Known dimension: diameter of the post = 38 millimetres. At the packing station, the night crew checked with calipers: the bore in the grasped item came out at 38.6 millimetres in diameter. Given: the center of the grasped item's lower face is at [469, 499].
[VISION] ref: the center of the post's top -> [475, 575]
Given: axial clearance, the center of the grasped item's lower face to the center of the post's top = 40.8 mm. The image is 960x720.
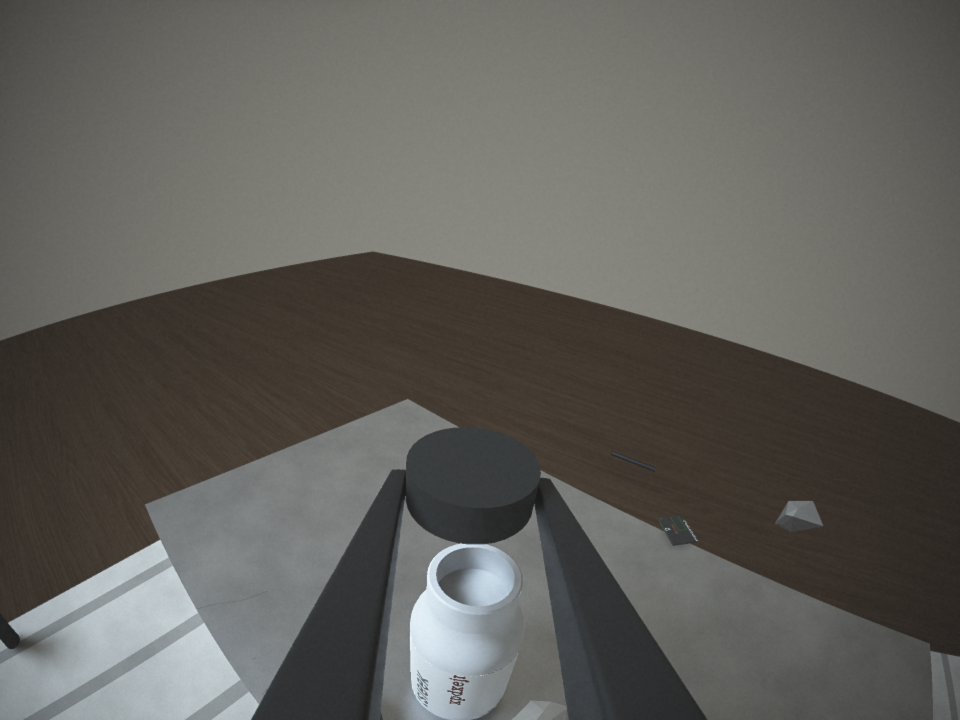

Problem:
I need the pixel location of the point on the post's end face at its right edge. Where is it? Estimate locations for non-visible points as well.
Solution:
[521, 580]
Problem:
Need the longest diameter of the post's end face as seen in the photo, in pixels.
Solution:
92
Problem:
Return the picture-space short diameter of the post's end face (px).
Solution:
68
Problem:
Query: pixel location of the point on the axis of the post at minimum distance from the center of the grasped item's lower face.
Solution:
[487, 500]
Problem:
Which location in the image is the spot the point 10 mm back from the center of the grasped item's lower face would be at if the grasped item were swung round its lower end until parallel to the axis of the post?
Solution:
[472, 476]
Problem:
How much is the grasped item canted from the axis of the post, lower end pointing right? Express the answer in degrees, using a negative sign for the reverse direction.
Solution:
0
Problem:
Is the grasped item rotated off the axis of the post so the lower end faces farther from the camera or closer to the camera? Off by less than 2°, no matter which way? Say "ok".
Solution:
ok
